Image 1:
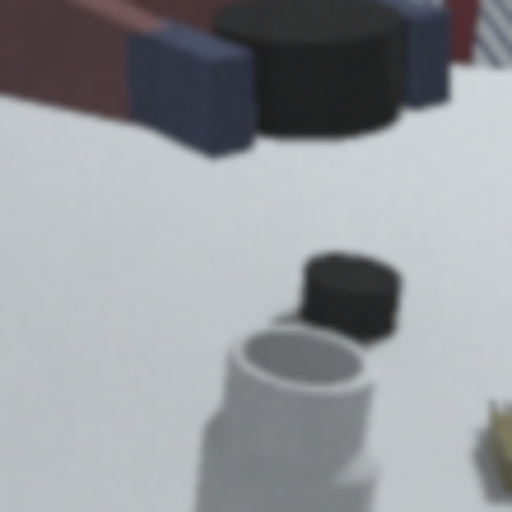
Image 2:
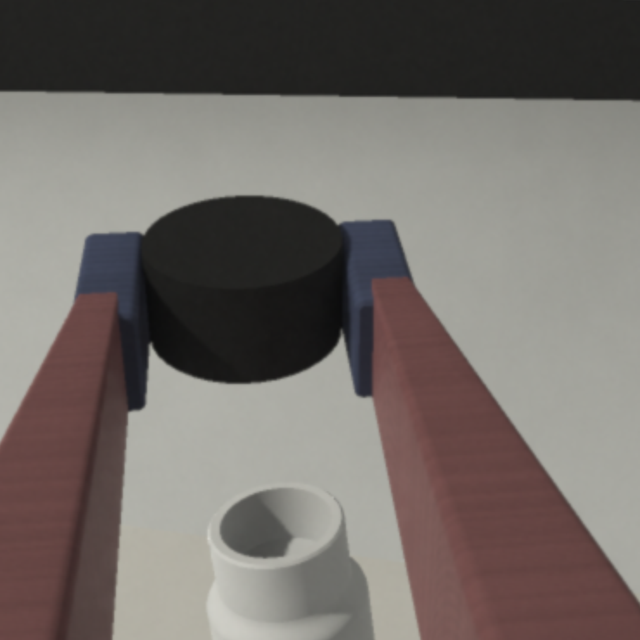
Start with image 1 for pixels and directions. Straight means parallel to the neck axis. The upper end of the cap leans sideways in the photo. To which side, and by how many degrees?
Left, 8°
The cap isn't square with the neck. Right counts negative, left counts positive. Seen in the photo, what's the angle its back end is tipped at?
8°
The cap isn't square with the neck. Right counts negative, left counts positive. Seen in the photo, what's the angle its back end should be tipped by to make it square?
-8°
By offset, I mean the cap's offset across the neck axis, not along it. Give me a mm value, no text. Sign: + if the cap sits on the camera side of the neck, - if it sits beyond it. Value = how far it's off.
-3.2
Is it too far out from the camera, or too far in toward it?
Too far out from the camera, 3.2 mm.
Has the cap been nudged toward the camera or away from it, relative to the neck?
Away from it
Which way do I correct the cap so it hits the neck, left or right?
right
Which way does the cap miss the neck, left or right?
left
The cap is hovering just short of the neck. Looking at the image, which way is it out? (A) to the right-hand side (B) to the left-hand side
B
